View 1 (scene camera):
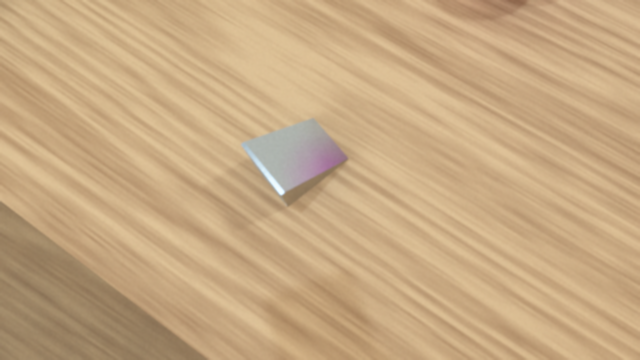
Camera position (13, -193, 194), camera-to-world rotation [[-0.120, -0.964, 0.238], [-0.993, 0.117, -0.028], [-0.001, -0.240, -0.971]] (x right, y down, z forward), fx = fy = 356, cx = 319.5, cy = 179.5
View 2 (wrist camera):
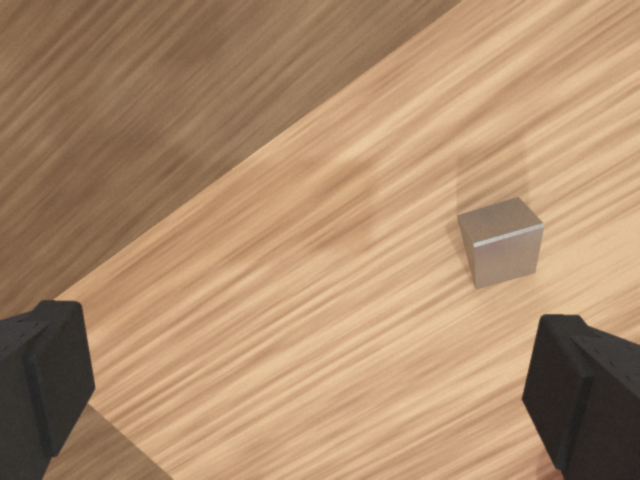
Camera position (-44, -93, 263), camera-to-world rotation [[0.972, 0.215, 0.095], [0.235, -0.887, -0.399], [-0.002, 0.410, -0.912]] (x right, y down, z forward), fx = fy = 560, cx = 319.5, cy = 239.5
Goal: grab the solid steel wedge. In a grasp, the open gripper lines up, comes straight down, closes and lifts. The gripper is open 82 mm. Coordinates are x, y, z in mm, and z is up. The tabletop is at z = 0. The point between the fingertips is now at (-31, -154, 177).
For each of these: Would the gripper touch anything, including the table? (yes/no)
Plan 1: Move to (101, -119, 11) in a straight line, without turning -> no
